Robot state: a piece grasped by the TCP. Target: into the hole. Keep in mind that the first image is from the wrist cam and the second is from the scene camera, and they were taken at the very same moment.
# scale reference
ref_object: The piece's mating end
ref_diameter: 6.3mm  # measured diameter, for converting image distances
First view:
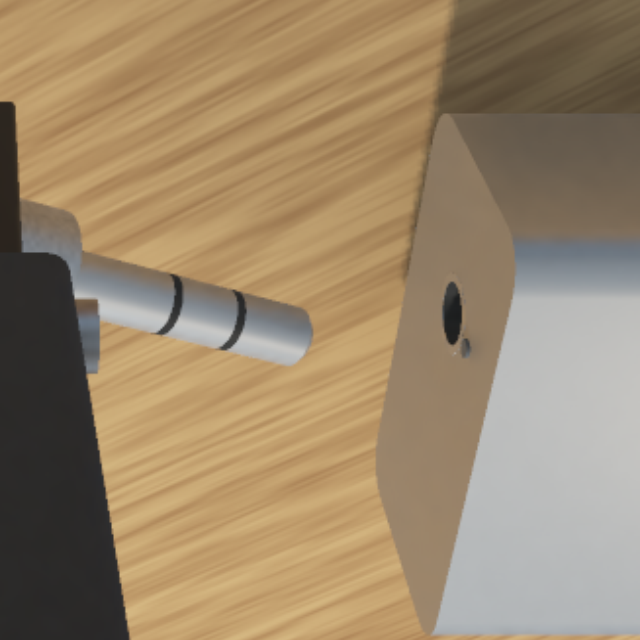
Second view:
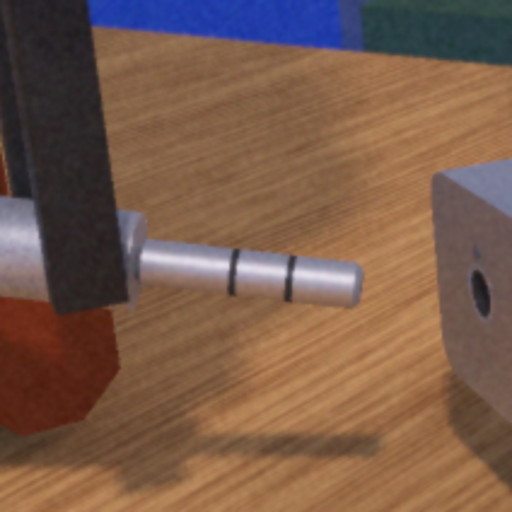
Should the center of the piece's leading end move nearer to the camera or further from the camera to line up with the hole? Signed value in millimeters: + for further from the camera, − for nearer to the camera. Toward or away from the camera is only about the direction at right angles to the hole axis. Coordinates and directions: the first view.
4
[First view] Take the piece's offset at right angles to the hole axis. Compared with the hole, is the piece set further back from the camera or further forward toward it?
Further forward
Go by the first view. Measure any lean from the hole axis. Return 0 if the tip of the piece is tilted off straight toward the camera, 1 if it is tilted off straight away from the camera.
1
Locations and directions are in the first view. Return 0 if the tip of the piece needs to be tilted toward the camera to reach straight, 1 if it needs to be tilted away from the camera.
0
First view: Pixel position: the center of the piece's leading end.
[300, 338]
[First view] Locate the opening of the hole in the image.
[452, 313]
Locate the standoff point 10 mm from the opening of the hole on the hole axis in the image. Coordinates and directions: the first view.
[359, 313]
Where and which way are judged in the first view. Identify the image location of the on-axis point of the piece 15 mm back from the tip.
[179, 307]
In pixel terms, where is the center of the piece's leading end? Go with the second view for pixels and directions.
[361, 286]
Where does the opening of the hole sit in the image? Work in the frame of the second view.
[481, 293]
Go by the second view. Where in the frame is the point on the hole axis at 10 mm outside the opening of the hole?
[414, 307]
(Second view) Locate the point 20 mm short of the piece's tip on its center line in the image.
[212, 270]
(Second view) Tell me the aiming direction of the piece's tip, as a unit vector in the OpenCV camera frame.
[0.99, 0.11, 0.08]
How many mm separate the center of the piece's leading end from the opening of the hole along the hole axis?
17 mm
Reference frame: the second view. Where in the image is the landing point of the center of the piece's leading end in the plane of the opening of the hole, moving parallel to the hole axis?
[478, 263]
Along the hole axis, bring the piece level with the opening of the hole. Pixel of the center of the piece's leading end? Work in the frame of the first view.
[463, 338]
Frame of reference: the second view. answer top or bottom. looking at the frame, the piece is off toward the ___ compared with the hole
top
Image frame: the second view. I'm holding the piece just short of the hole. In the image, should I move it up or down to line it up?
down
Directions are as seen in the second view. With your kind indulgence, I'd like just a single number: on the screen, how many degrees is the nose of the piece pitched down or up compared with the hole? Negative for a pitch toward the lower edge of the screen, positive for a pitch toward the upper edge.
-18°
